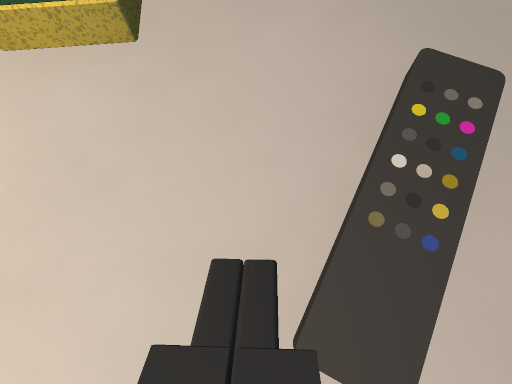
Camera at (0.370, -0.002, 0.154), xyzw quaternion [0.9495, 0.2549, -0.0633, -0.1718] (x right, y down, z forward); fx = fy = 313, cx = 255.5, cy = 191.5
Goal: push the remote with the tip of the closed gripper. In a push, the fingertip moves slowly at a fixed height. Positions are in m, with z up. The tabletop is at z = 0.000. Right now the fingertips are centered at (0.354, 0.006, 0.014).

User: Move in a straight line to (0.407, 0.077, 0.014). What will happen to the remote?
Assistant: It slides, and turns counterclockwise by about 25° (seen from above).
